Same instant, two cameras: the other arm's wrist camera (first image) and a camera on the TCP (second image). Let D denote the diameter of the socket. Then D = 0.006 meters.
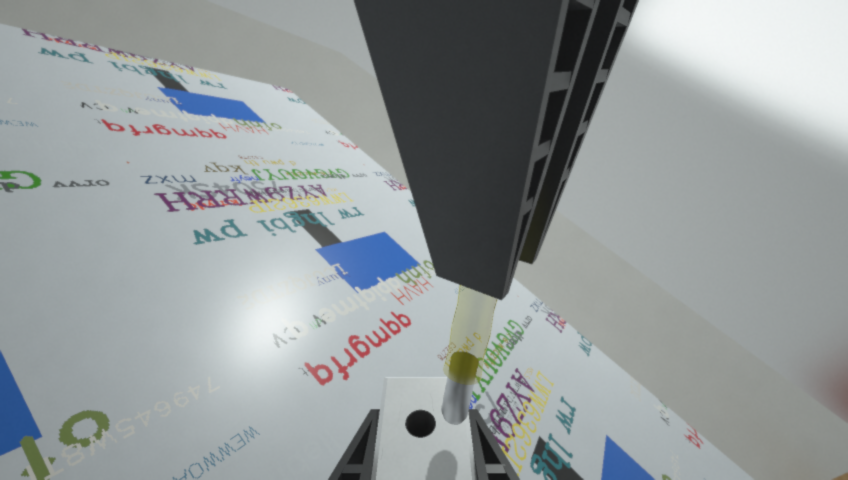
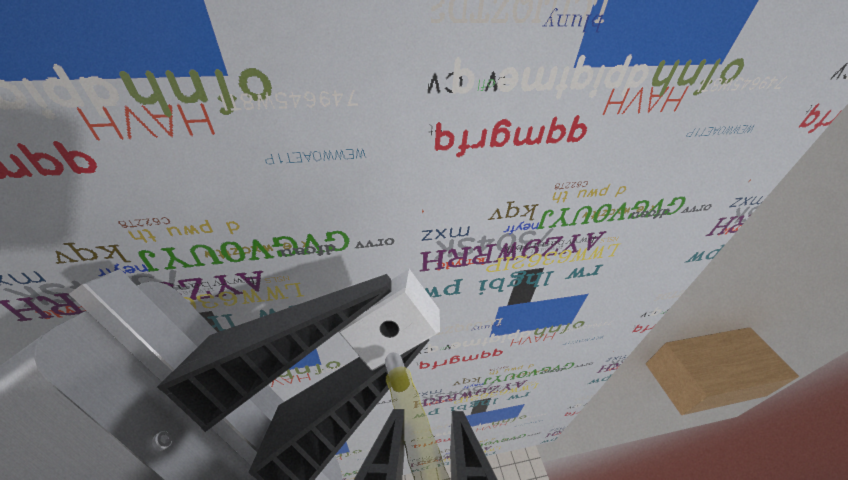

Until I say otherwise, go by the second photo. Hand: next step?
Tilt the grasped part's tail end 17° to the left and 4° away from the viewer, pivoting on its tip. Move the grasped part 3 mm to the left and 6 mm toward the viewer. Then slide it straight in.

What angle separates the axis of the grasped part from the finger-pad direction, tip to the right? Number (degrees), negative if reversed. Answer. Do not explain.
-17
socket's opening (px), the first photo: (420, 423)
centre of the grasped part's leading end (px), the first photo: (453, 417)
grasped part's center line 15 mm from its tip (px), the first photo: (467, 348)
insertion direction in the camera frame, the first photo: [0.00, 0.89, 0.45]
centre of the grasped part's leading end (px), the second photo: (392, 357)
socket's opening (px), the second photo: (389, 329)
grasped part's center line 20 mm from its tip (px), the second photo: (406, 402)
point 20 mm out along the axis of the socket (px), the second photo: (380, 369)
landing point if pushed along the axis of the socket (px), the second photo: (394, 347)
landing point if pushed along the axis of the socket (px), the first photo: (452, 435)
